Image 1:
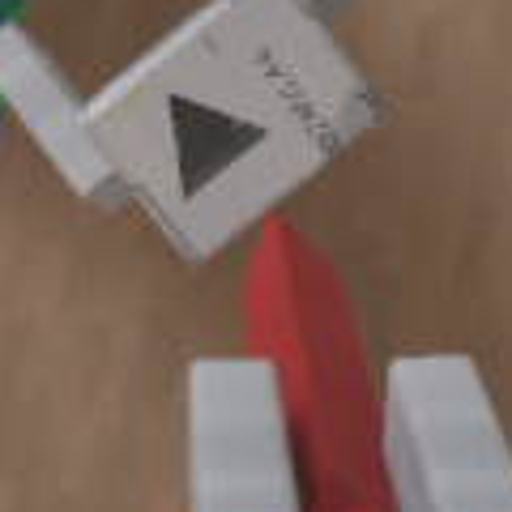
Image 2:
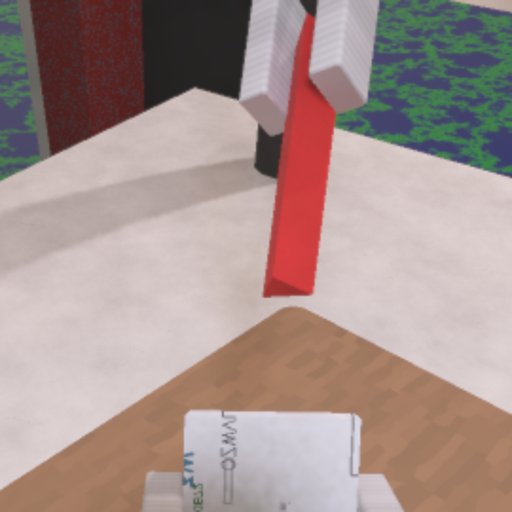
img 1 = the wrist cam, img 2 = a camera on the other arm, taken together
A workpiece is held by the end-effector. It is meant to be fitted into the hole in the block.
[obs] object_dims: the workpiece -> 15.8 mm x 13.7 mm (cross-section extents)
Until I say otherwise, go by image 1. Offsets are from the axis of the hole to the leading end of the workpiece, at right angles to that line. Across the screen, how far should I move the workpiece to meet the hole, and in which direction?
11.2 mm to the left
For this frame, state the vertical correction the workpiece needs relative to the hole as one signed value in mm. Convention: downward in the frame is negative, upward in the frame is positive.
+13.5 mm
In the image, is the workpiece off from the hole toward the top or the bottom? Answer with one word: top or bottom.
bottom
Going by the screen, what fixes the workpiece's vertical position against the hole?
Bring it higher
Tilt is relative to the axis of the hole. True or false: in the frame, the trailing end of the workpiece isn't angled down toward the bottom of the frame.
False
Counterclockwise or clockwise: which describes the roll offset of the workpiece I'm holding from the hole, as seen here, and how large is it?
Clockwise, 25.7°.
